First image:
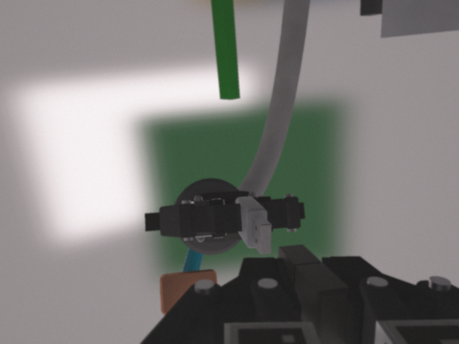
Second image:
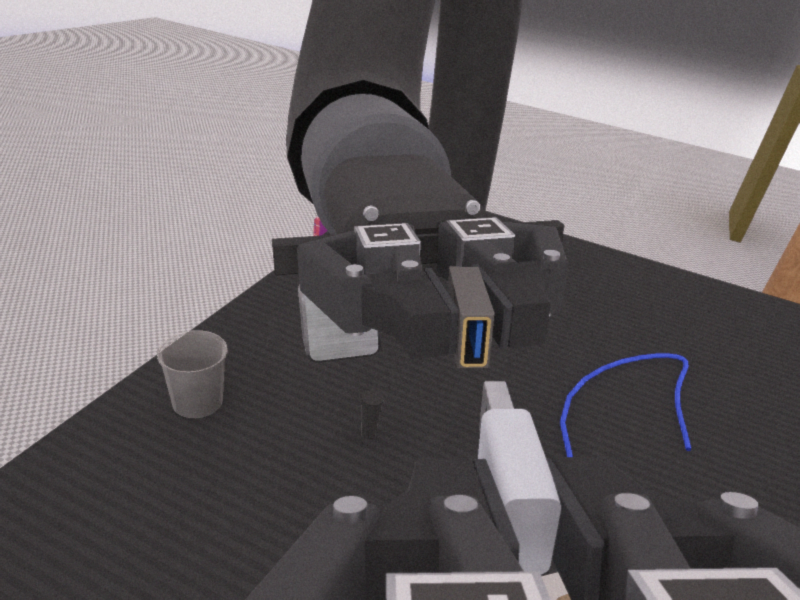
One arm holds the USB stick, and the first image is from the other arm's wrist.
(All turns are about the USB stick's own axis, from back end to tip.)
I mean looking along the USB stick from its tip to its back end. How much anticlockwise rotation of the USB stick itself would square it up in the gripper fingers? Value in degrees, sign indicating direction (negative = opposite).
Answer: 0

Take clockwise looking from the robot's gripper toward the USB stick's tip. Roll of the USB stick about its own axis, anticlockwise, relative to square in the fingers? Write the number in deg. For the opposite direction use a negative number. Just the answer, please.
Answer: 0
